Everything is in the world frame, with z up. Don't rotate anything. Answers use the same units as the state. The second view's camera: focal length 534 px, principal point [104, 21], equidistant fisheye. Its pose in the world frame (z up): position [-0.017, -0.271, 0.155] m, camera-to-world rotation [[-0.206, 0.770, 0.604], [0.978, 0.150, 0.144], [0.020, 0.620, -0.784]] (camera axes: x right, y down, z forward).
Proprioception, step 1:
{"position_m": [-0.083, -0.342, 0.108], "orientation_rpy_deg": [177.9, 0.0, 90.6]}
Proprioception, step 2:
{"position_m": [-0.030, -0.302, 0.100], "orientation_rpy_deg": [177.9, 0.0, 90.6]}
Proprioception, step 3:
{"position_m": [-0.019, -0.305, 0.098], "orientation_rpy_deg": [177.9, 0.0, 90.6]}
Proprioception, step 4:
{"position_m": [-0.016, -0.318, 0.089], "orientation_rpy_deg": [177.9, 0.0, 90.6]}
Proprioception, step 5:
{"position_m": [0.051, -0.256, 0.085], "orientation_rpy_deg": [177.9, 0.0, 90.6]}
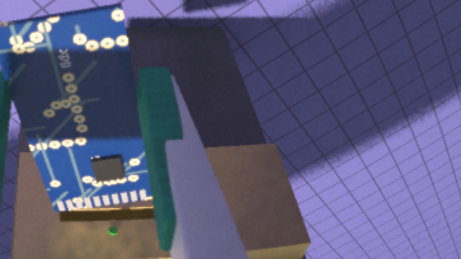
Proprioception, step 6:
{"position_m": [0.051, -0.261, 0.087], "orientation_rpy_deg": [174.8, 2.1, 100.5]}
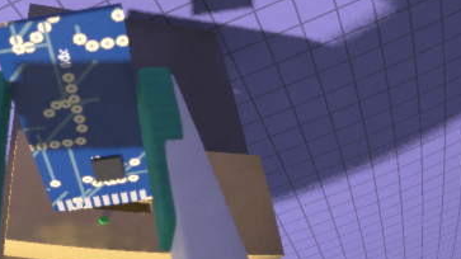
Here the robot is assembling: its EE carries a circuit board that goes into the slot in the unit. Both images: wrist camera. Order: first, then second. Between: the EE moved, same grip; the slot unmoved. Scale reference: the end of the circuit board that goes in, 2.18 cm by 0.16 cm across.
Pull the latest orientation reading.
[174.8, 2.1, 100.5]

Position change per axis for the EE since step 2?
[0.081, 0.041, -0.013]
